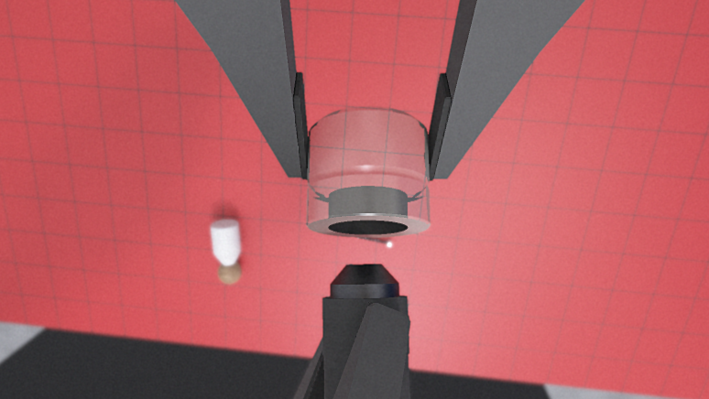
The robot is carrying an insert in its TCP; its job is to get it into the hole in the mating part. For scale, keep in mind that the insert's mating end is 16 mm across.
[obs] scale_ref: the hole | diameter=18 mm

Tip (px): (363, 264)
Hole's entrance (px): (367, 228)
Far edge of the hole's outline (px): (367, 234)
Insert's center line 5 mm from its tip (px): (364, 286)
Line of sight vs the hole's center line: 79 degrees
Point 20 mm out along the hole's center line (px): (368, 319)
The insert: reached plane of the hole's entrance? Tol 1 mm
No
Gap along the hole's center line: 7.7 mm
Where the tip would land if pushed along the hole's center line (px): (363, 231)
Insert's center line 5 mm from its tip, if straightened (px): (363, 286)
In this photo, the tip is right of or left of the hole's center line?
Left
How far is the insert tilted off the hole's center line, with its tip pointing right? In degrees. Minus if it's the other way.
-1
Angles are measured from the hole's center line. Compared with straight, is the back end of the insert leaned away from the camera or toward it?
Away from the camera
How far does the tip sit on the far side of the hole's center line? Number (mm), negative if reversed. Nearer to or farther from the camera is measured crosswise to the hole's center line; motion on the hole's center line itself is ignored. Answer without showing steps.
+3.7
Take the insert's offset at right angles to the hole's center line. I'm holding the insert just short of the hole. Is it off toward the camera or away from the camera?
It's off away from the camera.
